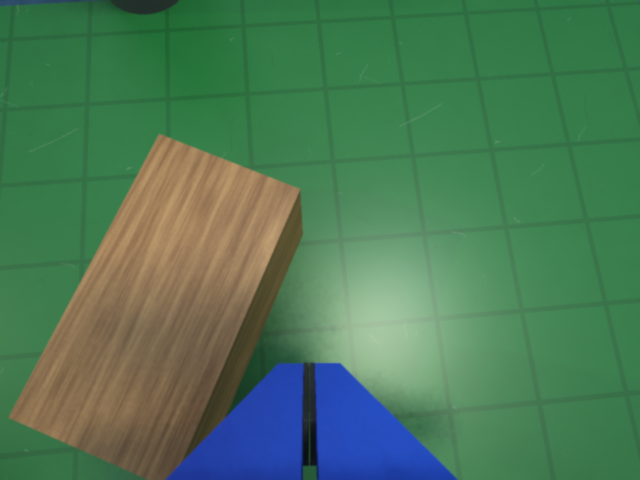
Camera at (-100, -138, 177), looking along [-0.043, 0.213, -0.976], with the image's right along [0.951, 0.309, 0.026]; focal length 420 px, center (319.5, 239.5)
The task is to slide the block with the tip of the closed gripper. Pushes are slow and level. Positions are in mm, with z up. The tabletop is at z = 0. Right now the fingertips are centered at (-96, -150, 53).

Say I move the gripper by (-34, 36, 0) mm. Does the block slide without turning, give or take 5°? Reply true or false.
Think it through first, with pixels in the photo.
The push goes from (309, 381) to (240, 227).
In the photo, it goes mostly up.
The center of mass is at (192, 303). Projected to the push's height, it's at (170, 297).
The push's line passes right of the center of mass.
Pushing up, right of the center of mass, turns it counterclockwise.
Answer: false

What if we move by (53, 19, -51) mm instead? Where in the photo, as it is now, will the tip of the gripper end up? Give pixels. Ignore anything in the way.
(448, 361)

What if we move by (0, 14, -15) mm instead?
(322, 334)

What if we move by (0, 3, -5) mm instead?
(312, 368)

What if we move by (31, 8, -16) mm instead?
(409, 380)
